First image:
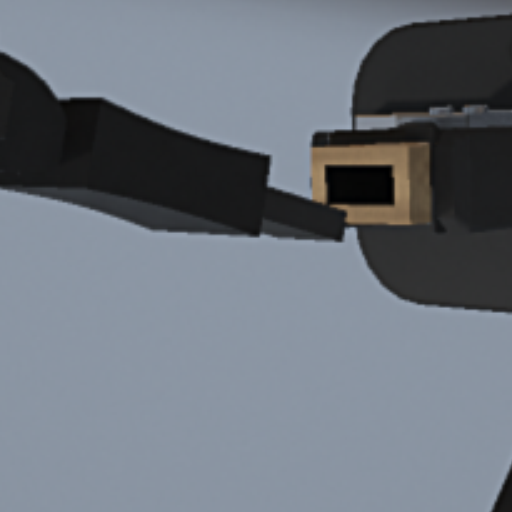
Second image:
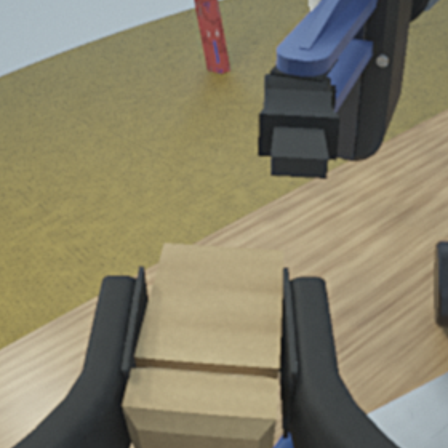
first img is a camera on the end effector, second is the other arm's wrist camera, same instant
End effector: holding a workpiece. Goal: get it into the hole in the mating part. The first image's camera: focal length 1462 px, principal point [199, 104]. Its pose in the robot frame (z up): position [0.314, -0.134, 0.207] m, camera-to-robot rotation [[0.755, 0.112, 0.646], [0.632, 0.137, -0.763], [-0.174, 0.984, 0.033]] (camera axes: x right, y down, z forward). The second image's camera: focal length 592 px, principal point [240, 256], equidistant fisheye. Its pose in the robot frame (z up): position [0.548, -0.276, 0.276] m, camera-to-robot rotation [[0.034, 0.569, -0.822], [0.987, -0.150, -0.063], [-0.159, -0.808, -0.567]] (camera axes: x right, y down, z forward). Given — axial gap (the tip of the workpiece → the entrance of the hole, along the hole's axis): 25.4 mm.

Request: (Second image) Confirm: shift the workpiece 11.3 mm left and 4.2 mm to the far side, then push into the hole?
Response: No. Swing the workpiece's tail end 14° to the near side, pivoting on its tip. Then make that move, and guide it straight in.
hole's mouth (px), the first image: [359, 185]
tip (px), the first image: [314, 225]
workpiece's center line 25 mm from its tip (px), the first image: [187, 187]
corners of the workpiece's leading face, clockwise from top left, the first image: [286, 209], [347, 212], [343, 241], [282, 238]
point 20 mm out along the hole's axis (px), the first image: [273, 192]
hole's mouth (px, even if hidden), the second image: [223, 274]
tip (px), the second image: [299, 167]
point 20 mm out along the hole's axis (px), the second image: [234, 198]
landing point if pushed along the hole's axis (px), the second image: [298, 260]
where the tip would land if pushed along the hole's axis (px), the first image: [423, 213]
